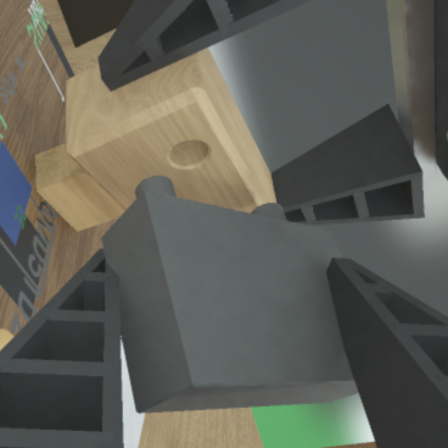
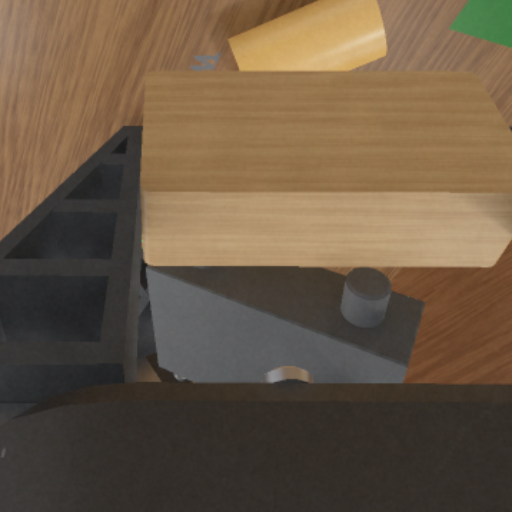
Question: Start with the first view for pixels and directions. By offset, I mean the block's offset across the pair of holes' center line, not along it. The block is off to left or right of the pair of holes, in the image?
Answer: Left
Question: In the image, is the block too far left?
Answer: Yes
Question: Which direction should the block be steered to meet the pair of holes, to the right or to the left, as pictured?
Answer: It should be steered to the right.
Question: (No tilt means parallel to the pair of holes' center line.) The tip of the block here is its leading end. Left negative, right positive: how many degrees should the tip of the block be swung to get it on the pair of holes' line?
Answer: 8°
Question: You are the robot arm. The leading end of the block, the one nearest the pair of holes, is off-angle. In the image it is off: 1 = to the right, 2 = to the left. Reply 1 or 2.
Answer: 2
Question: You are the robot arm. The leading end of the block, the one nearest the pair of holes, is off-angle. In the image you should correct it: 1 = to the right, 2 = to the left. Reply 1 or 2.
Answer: 1
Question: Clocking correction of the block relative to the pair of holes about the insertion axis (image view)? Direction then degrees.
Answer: CW 29 deg
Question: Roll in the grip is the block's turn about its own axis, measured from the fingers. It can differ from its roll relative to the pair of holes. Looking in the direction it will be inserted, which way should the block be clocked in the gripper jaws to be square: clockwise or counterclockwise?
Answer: Counterclockwise
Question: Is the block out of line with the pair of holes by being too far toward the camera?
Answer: Yes
